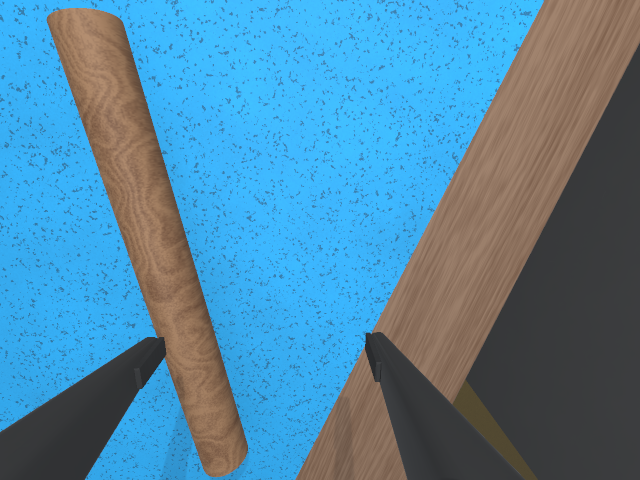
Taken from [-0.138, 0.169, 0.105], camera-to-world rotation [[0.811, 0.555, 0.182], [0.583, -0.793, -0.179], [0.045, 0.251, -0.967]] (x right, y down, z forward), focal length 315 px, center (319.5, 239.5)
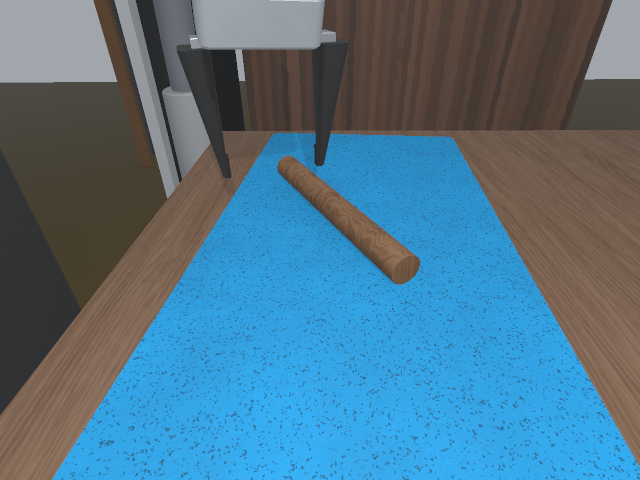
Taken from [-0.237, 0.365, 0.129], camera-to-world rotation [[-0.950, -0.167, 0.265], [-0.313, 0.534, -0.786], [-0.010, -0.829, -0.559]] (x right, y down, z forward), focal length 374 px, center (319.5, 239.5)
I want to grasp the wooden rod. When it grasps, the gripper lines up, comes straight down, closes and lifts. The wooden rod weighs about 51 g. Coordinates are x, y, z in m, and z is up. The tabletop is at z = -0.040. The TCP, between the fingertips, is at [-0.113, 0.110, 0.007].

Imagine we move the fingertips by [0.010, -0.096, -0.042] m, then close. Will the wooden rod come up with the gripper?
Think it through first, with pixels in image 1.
Open fingertips: [127, 441] and [258, 437]
Their height above the table: 0.005 m
Way in: clear.
The fingers overlap it by 0.018 m from their tips.
Width at the pads: 0.023 m
Once gripped, the pads press on it about 5° from head-on.
Weight: about 51 g
Center of mass: [169, 279], 0.096 m horizontally from the middle of where it's gripped
The pads can hold that.
Answer: Yes.
